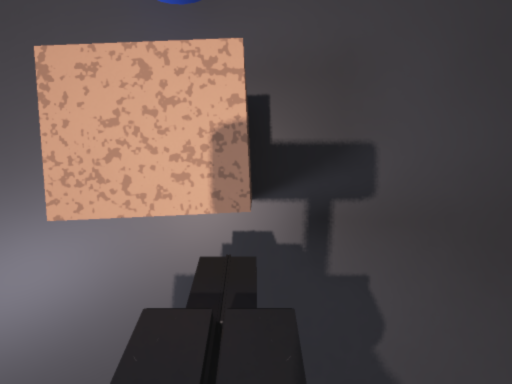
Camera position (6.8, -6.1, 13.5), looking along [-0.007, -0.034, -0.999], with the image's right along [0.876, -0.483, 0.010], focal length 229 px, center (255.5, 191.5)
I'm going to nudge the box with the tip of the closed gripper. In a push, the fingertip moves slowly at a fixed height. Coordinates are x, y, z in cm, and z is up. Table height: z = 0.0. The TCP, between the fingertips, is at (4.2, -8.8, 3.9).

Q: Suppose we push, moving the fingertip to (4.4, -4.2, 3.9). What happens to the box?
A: It slides along with almost no turn.

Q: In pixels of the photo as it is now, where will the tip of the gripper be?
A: (180, 172)

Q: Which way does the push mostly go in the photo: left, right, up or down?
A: up

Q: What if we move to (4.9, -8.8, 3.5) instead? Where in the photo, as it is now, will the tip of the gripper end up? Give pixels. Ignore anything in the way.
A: (245, 258)
